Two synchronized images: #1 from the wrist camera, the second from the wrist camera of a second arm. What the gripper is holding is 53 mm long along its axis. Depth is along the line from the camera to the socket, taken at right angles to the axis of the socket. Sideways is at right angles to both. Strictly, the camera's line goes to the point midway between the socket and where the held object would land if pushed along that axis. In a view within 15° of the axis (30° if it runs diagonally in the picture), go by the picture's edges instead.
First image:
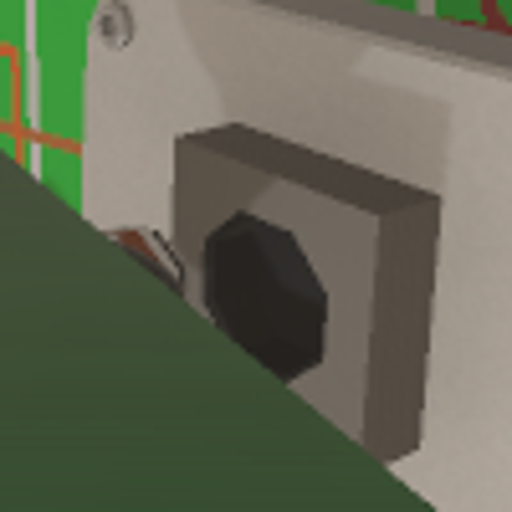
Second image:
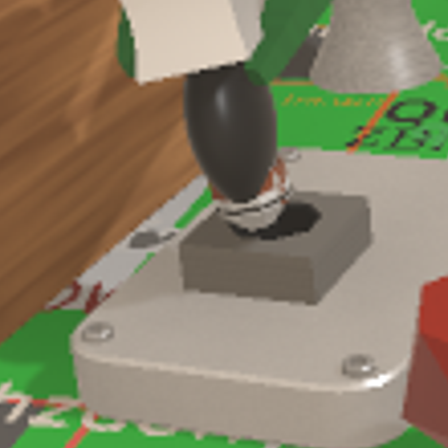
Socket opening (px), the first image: (261,297)
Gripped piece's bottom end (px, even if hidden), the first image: (169,289)
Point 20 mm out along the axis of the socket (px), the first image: (74,361)
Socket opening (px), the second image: (274,219)
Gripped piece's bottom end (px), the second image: (260,223)
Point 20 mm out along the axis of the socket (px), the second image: (261,94)
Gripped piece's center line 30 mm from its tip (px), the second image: (206,27)
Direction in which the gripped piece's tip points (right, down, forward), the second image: [0.21, 0.89, 0.41]
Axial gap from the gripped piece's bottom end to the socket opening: 0.0030 m
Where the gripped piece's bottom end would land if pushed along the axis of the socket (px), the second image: (262,242)
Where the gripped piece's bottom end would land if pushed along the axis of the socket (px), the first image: (194,281)
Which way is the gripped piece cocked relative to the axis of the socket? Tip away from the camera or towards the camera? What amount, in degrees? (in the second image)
Towards, 6 deg
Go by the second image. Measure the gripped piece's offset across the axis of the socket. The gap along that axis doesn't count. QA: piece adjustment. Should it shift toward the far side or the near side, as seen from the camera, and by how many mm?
Far side, 7.4 mm
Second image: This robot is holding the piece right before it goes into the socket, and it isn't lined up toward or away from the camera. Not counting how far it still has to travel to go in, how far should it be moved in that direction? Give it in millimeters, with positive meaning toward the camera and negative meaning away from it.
-7.4 mm
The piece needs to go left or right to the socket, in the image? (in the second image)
Right
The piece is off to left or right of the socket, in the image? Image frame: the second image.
Left
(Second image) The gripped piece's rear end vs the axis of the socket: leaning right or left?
Left
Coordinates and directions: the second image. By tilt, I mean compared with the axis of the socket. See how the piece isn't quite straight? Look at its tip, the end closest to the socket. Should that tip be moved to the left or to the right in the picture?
Left
